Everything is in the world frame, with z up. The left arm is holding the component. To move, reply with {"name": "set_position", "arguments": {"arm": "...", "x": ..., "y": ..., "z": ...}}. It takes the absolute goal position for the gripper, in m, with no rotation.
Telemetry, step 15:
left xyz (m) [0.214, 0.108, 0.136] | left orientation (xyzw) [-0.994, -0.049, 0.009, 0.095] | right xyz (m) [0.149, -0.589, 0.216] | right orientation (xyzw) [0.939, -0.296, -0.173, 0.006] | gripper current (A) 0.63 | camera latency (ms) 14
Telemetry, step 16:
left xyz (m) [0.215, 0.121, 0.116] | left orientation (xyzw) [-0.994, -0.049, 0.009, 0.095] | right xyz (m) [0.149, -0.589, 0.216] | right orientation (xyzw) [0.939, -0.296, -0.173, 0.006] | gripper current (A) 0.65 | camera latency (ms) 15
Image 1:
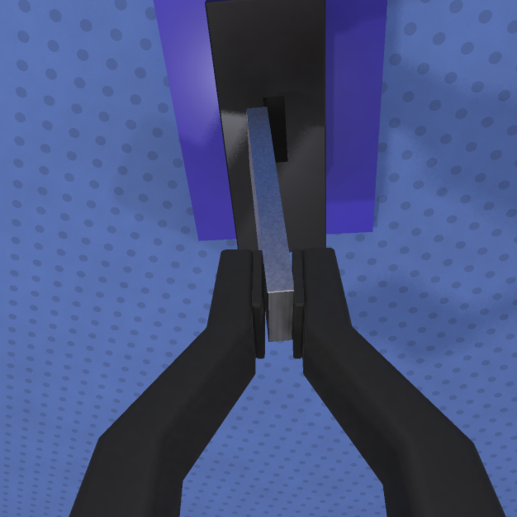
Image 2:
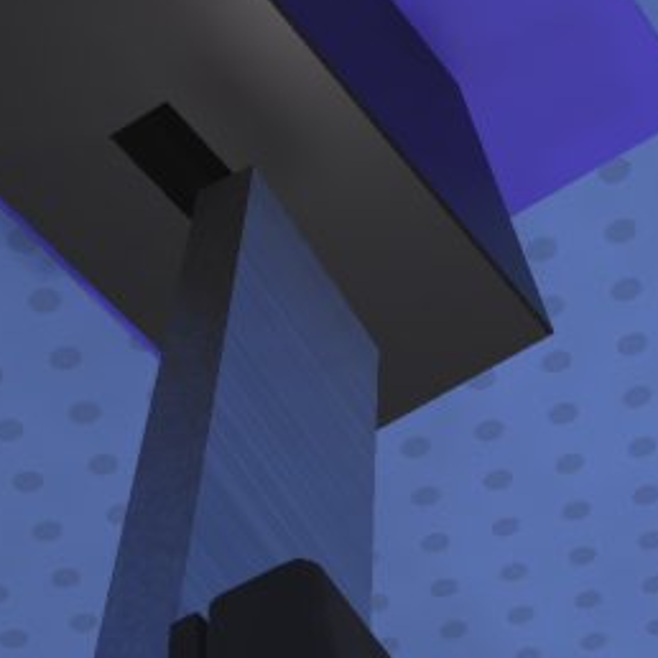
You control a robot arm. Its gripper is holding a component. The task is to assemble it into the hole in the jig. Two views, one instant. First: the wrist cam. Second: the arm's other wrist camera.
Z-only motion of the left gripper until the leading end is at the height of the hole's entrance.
{"name": "set_position", "arguments": {"arm": "left", "x": 0.215, "y": 0.121, "z": 0.104}}
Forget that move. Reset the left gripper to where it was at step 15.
{"name": "set_position", "arguments": {"arm": "left", "x": 0.214, "y": 0.108, "z": 0.136}}
